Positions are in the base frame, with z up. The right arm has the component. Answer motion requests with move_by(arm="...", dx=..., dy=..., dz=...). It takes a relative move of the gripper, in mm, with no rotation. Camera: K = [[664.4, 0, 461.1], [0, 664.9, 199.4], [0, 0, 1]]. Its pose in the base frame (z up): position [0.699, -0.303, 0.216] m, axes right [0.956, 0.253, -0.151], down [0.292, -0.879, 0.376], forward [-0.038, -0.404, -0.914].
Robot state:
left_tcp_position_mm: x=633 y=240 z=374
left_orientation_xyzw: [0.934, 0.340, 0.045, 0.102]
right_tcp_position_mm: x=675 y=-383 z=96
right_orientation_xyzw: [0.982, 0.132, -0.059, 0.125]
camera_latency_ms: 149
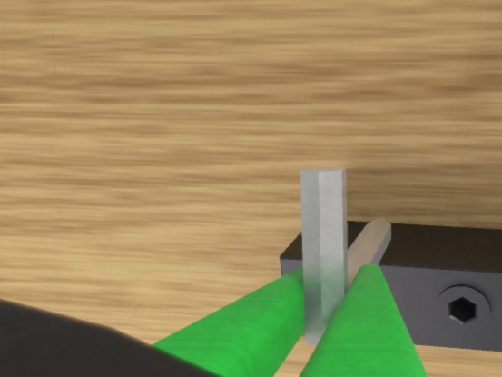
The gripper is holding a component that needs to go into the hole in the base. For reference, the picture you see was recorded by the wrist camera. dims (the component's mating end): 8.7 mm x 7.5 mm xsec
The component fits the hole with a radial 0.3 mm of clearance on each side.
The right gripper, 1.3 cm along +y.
move_by(arm="right", dx=0, dy=13, dz=0)
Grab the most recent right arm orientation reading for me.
[0.982, 0.132, -0.059, 0.125]
